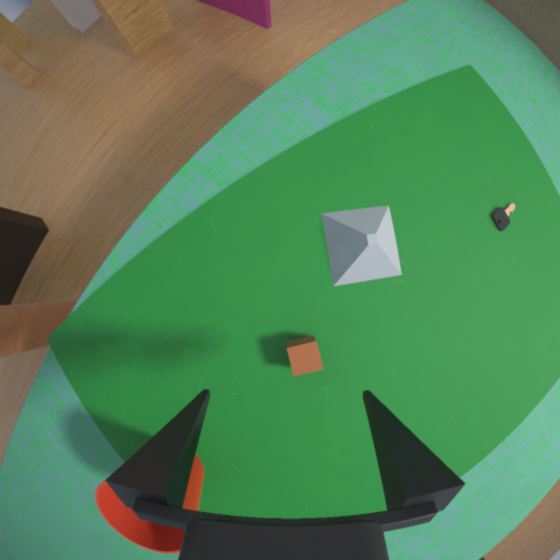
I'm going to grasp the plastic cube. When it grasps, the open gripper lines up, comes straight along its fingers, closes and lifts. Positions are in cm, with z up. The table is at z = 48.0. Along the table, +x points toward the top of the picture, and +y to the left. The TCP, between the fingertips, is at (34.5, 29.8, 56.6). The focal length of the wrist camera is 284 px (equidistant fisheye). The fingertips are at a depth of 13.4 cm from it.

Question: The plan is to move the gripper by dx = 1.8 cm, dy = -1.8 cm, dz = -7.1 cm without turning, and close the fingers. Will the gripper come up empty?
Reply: Yes
